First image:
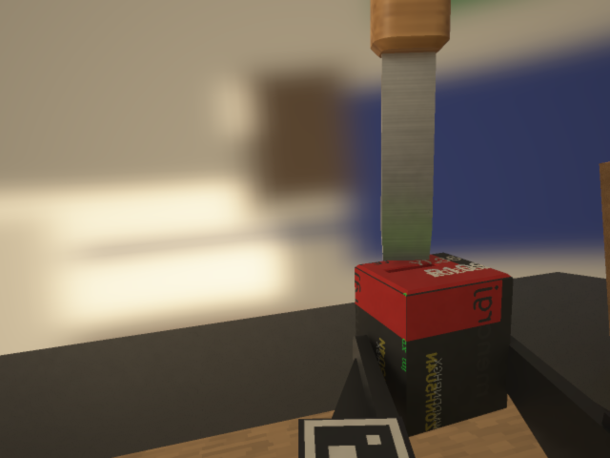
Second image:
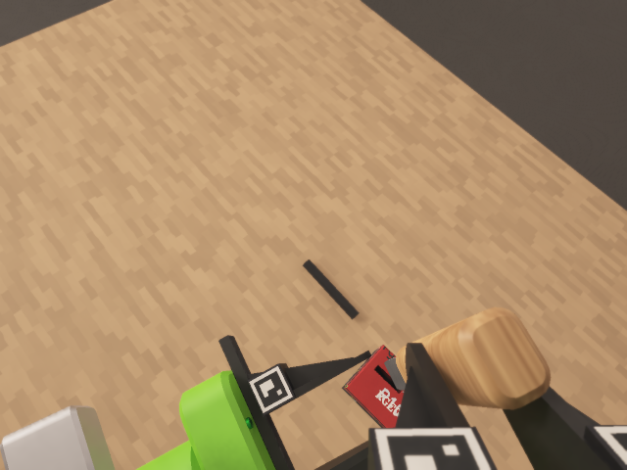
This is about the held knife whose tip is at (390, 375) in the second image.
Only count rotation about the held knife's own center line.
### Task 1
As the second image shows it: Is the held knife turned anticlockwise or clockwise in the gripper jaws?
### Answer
anticlockwise
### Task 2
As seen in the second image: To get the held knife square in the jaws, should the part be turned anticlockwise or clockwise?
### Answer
clockwise
